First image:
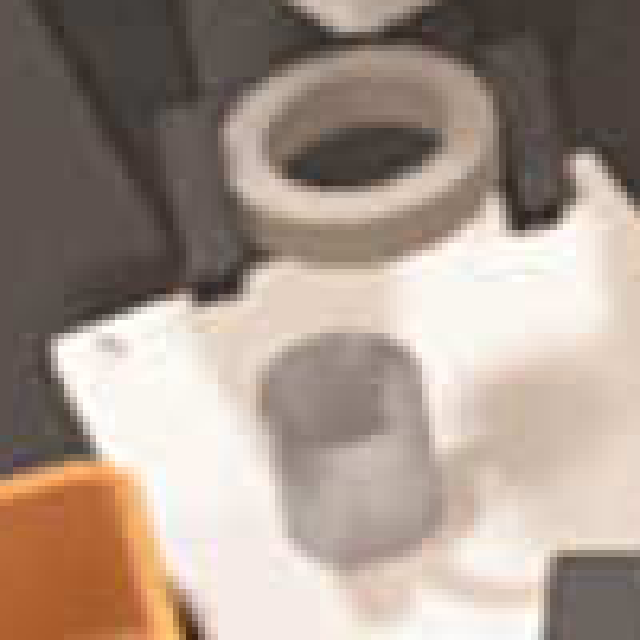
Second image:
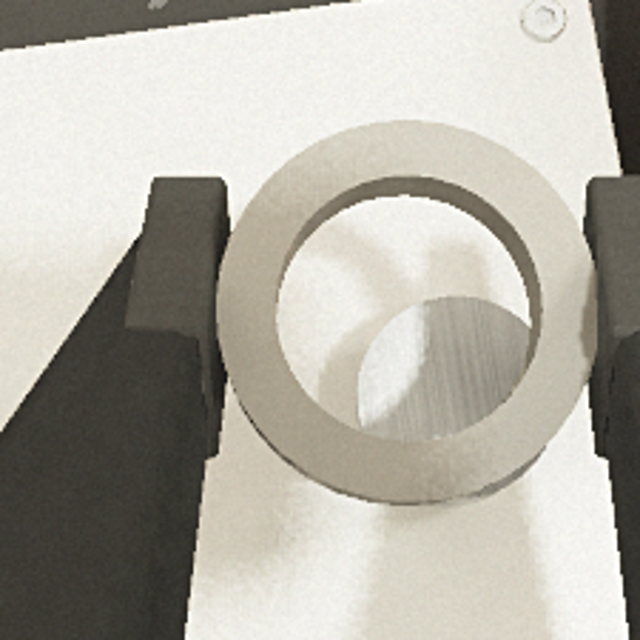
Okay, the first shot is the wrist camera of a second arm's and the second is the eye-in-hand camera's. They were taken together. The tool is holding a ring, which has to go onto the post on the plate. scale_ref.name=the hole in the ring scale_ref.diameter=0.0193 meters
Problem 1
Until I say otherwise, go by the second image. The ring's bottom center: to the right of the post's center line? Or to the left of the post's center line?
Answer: Left
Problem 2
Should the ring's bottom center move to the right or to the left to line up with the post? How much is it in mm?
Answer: 5.8 mm right
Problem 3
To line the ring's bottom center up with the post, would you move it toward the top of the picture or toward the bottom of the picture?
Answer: Down
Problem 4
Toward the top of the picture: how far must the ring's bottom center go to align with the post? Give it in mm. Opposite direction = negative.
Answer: -2.6
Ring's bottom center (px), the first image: (366, 181)
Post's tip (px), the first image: (339, 386)
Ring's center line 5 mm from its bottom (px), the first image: (358, 142)
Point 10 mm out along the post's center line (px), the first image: (327, 317)
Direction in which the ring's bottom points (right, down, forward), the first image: [0.04, 0.66, 0.75]
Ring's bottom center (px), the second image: (403, 320)
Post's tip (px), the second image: (458, 395)
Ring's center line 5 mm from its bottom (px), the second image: (408, 309)
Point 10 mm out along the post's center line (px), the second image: (465, 383)
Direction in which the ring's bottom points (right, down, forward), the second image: [-0.07, 0.21, 0.97]
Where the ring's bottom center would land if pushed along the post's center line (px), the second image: (395, 367)
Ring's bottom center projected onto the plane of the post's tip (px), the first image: (397, 388)
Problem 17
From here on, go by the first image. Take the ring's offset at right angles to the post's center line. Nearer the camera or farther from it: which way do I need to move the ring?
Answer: Farther from it.
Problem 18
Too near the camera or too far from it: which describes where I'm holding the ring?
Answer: Too near the camera.
